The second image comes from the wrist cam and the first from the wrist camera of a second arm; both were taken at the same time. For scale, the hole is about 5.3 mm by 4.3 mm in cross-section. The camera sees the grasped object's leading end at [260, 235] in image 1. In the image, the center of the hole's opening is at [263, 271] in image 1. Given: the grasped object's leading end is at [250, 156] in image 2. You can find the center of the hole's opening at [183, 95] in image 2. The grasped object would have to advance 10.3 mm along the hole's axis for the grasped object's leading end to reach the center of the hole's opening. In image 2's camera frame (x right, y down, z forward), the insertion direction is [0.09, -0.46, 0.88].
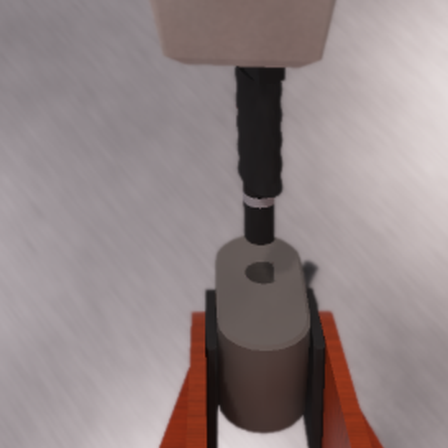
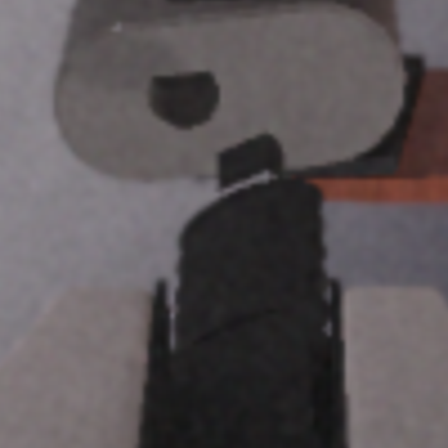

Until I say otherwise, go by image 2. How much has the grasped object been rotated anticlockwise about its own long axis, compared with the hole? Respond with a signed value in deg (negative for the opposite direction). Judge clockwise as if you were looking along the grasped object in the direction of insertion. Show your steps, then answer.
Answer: Across its tip, its midline runs from [220, 169] to [280, 143]
Matched to the hole, that would run from [217, 160] to [283, 153]
So it's rolled about 19° anticlockwise
=> 19
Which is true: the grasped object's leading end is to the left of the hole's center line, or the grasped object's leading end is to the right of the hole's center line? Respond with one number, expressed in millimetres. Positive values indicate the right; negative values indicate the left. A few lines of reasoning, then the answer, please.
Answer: Tip at [250, 156], hole at [183, 95]
Gap along the axis ≈ 10.3 mm
Pushed straight in, it lands at [252, 98]
Its miss has a component of 68.9 px to the right
Scale that way ≈ 13.55 px/mm
Offset = 68.9 / 13.55 = 5.1 mm
=> 5.1
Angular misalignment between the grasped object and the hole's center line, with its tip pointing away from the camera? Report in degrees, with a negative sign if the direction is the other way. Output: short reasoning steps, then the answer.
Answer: Tip at [250, 156]
30 mm back along its center line: [249, 384]
If it were straight, that would be at [242, 371]
The difference has a component of 13.0 px further from the camera
At about 14.83 px/mm, that's 13.0 / 14.83 = 0.9 mm
Its rear end leans asin(0.9 / 30) = 2° that way, so its tip points nearer to the camera
=> -2
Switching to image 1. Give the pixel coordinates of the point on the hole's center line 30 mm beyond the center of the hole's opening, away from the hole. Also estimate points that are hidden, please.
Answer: [267, 92]
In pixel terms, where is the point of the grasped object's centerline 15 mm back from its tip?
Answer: [259, 142]
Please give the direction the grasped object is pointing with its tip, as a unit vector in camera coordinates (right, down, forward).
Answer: [0.05, 0.87, 0.49]
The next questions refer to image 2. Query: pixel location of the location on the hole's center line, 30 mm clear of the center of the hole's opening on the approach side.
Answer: [164, 284]
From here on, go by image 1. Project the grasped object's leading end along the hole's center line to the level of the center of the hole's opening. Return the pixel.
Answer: [259, 293]
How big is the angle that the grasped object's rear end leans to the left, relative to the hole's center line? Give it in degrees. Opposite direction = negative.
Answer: 2
